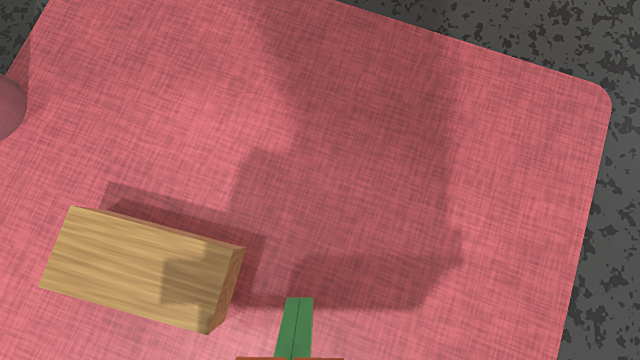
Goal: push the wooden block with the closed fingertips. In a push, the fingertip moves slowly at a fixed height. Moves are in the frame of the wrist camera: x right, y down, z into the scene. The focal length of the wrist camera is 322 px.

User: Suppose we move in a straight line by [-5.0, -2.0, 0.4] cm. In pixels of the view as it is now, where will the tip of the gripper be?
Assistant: [192, 262]

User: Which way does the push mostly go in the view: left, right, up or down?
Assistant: left

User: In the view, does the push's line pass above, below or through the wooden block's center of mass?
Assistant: Above it

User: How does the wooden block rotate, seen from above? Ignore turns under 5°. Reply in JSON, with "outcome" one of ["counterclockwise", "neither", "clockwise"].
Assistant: {"outcome": "counterclockwise"}

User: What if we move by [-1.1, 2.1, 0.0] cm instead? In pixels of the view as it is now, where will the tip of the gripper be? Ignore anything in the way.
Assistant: [275, 354]

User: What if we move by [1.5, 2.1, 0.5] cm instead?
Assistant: [332, 349]
